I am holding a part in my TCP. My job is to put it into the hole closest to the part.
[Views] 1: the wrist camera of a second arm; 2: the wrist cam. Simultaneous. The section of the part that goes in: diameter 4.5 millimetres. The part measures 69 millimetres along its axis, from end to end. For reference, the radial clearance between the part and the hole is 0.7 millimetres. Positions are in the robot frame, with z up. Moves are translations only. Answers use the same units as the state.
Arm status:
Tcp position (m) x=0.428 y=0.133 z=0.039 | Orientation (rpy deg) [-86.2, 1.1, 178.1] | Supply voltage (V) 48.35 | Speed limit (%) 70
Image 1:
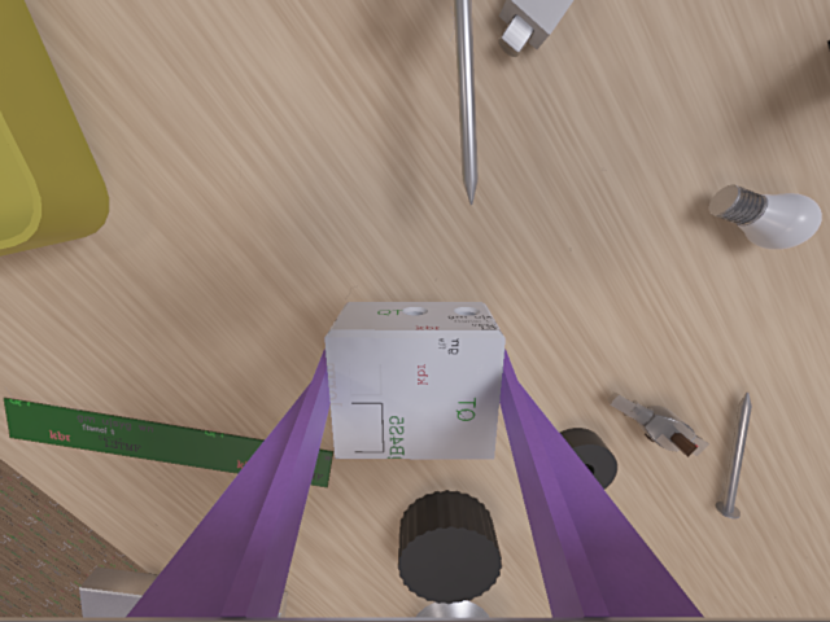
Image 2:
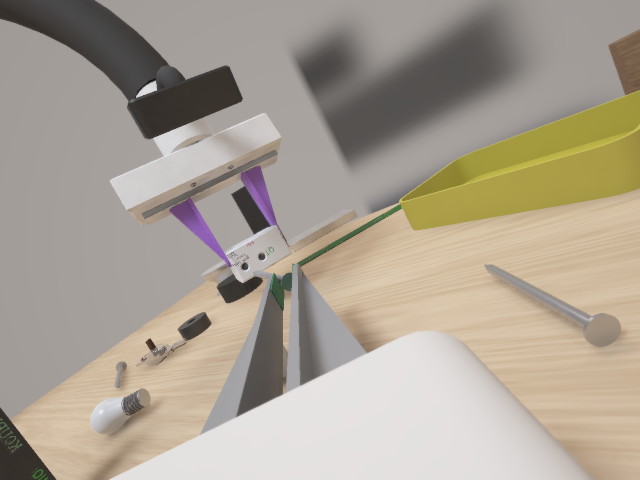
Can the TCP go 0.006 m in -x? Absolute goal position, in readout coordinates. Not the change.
x=0.422 y=0.133 z=0.039
